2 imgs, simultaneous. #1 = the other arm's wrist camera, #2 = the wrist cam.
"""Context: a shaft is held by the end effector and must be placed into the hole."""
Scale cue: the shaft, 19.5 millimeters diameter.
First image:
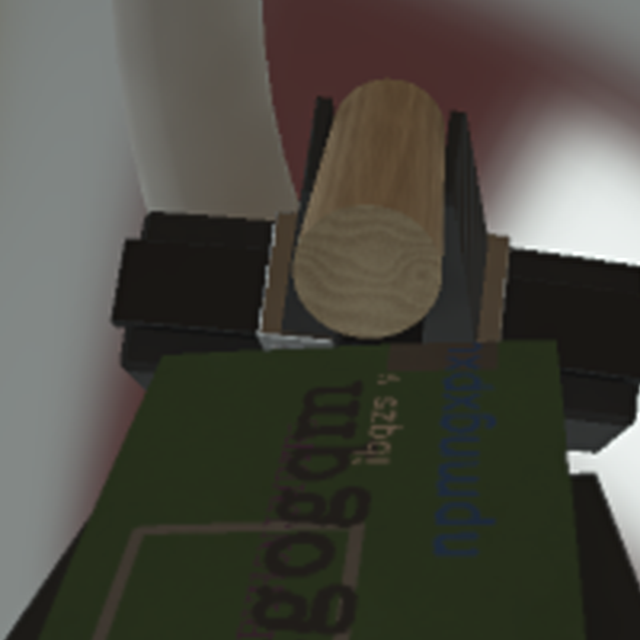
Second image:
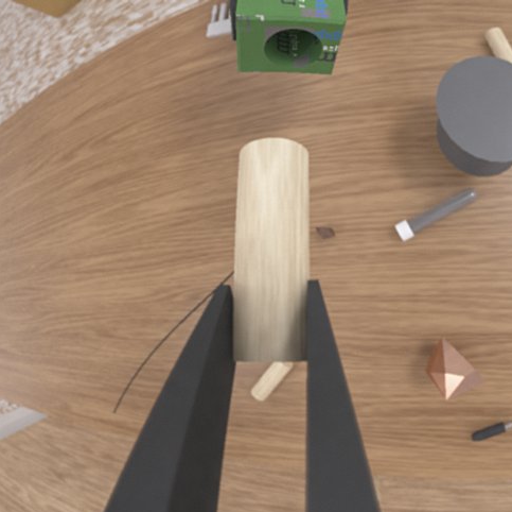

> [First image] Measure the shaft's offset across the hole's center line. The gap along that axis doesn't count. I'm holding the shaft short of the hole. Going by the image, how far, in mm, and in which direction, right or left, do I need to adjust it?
5.9 mm, right

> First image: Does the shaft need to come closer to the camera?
Yes.
